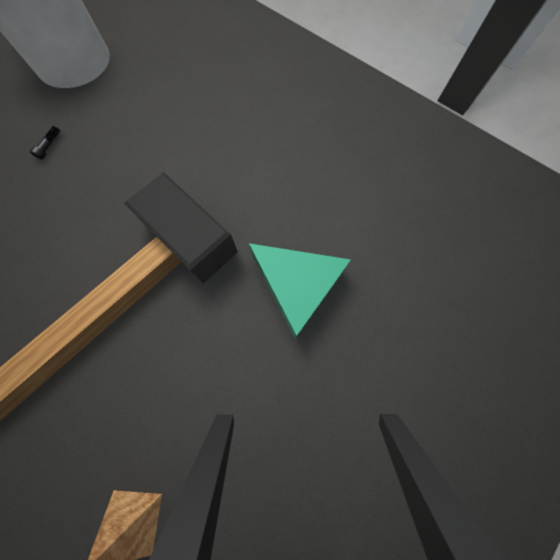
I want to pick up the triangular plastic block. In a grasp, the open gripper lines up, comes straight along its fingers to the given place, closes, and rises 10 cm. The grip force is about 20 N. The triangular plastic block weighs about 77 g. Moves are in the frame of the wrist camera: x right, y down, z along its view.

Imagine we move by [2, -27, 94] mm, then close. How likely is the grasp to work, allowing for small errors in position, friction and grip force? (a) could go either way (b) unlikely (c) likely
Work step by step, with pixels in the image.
Open fingertips: [256, 322] and [337, 322]
Their height above the table: 35 mm
Way in: clear.
Between the pads: nothing. They close 5 mm short of it.
Answer: b
